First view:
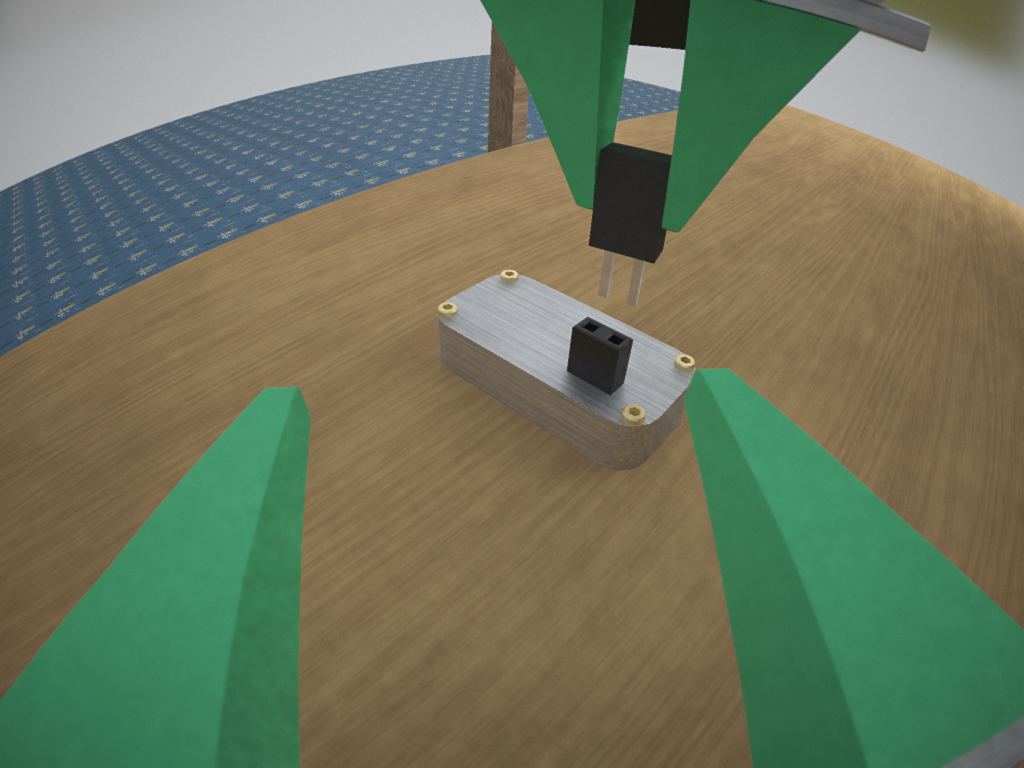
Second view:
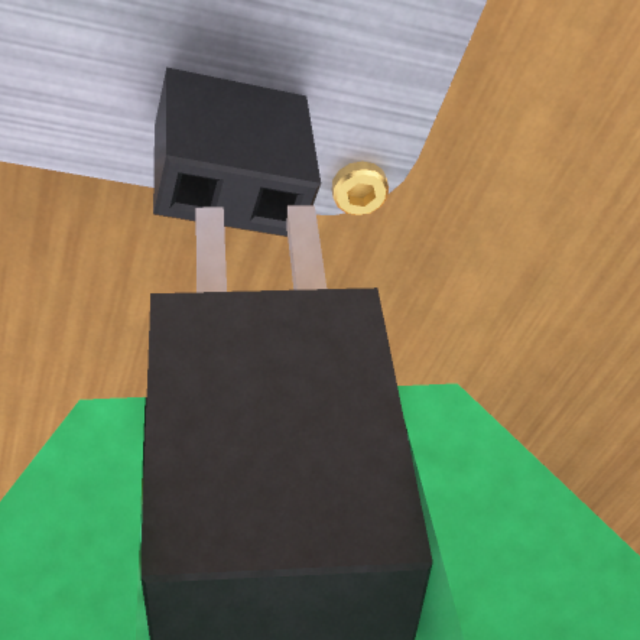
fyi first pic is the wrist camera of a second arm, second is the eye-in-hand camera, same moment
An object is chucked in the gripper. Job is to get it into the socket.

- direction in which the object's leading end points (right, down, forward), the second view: [-0.08, -0.72, 0.69]
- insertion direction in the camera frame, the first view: [-0.04, 0.76, 0.65]
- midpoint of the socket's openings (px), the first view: (603, 332)

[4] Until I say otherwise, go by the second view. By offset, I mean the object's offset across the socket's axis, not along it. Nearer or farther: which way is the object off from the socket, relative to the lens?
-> Nearer

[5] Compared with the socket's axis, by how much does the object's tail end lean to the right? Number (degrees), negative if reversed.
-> 0
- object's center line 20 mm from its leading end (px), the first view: (629, 229)

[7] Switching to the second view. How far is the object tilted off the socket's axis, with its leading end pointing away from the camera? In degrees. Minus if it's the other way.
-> 2
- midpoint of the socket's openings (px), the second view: (236, 201)
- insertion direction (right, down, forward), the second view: [-0.09, -0.75, 0.66]

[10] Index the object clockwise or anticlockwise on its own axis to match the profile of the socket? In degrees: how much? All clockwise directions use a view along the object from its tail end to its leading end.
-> 14 degrees clockwise

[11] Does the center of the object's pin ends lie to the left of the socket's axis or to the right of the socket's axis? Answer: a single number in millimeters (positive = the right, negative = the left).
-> 2
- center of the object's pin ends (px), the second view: (255, 217)
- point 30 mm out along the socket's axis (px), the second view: (254, 442)
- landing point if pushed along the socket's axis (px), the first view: (613, 325)
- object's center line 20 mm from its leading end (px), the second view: (268, 380)
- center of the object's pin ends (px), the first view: (617, 299)
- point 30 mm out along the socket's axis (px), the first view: (619, 229)
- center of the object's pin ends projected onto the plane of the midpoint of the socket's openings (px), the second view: (250, 161)
